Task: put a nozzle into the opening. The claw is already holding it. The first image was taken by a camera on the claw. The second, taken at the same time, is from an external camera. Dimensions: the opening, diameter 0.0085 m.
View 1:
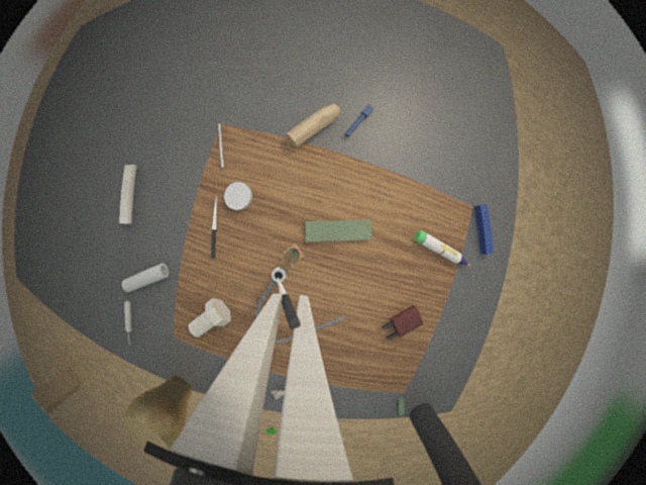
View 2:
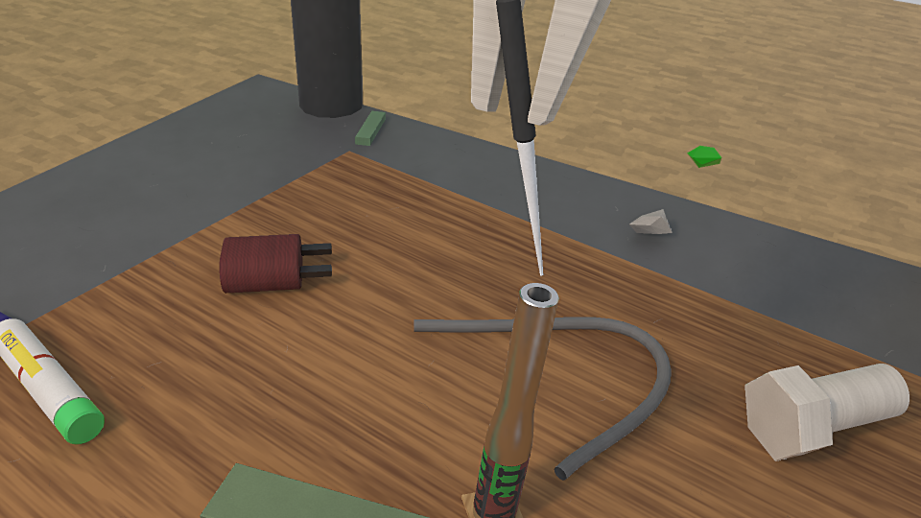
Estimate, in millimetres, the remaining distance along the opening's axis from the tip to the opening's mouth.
7.2 mm
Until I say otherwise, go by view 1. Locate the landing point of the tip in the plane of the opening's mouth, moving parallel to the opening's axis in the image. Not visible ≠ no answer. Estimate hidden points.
(279, 276)
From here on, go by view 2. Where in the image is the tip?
(541, 274)
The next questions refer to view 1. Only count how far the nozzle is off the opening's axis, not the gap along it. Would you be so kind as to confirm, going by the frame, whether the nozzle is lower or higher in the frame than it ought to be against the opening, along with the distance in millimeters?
Lower, 1.2 mm
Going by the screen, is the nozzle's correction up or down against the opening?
The correction is up on the screen.
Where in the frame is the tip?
(277, 278)
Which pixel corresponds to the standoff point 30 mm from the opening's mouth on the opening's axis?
(271, 285)
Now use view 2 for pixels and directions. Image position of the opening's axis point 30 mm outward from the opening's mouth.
(555, 218)
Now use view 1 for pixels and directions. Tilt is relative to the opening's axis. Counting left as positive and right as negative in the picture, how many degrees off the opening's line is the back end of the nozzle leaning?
-16°
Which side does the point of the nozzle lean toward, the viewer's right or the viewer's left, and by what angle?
The viewer's left, 16°
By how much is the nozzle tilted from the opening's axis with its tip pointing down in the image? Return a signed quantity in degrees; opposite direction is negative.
-1
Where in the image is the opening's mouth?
(278, 275)
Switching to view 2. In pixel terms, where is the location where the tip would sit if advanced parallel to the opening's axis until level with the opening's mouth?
(538, 291)
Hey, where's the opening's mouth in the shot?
(539, 294)
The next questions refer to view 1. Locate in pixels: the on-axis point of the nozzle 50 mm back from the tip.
(285, 298)
